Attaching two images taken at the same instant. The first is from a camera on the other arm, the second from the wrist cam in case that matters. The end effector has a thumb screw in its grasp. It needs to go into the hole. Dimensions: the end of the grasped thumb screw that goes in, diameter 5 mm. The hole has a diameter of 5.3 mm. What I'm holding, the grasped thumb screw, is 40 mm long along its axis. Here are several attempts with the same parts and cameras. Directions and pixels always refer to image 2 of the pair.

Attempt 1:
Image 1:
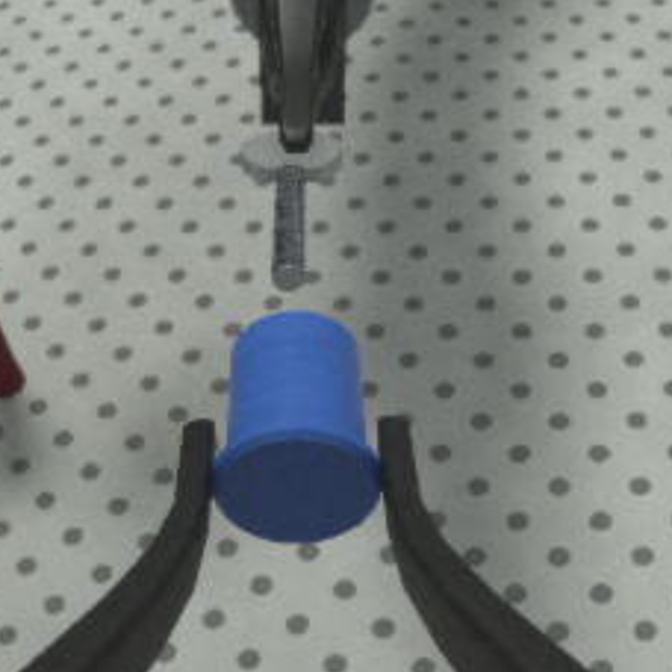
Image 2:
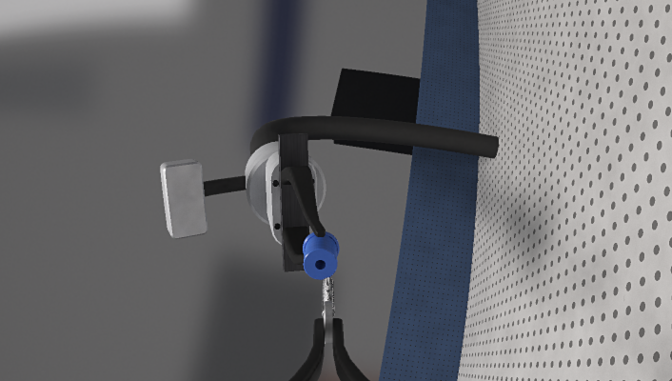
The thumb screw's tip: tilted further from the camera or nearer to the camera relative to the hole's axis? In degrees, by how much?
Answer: Nearer, 1°
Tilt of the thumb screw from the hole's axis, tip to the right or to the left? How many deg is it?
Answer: 0°
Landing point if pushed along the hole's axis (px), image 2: (327, 263)
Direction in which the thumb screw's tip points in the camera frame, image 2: [-0.02, -0.30, 0.95]

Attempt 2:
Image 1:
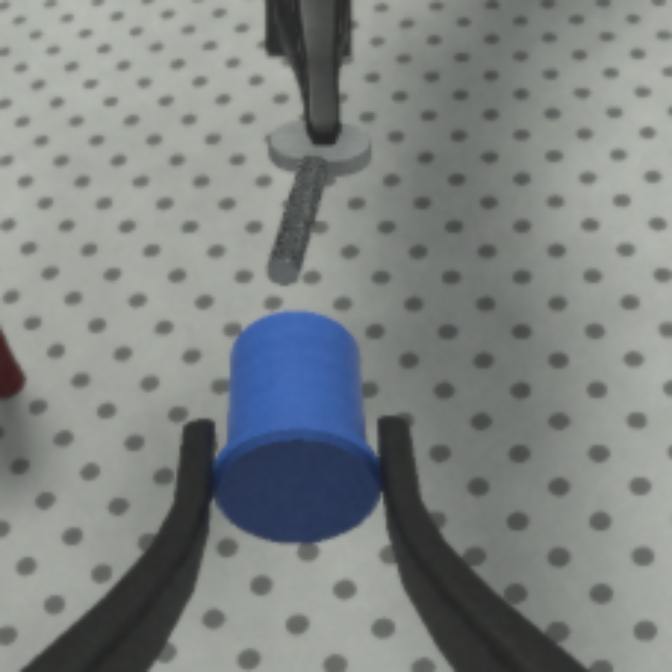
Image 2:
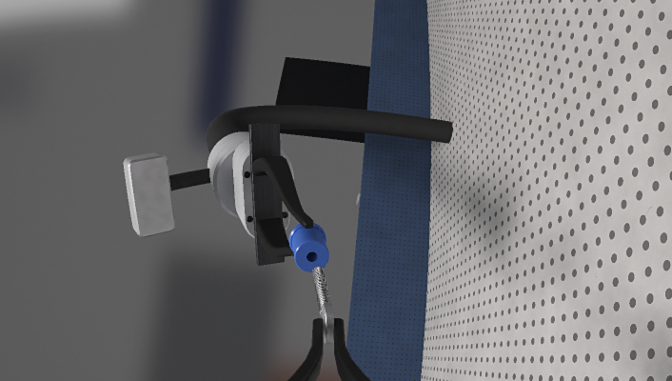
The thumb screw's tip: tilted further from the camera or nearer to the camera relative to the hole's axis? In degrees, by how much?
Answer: Nearer, 10°
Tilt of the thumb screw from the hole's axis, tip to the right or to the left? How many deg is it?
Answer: Right, 3°
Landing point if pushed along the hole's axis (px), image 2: (313, 253)
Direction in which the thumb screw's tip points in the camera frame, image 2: [-0.14, -0.47, 0.87]

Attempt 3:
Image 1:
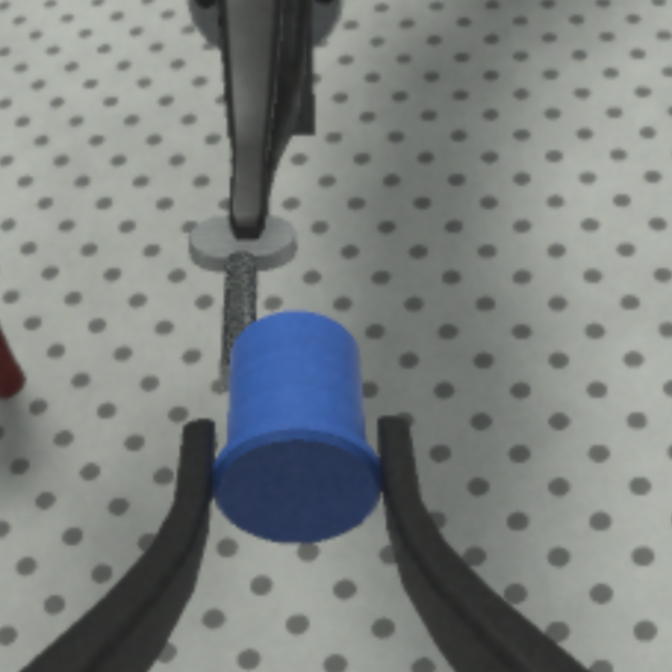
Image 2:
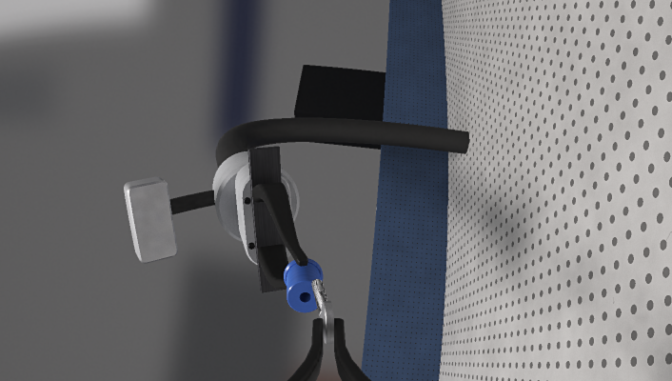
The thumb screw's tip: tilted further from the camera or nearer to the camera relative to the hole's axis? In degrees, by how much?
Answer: 0°
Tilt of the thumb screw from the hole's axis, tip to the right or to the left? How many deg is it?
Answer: Left, 3°
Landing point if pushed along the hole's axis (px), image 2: (316, 281)
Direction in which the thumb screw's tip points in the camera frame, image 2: [-0.16, -0.28, 0.95]
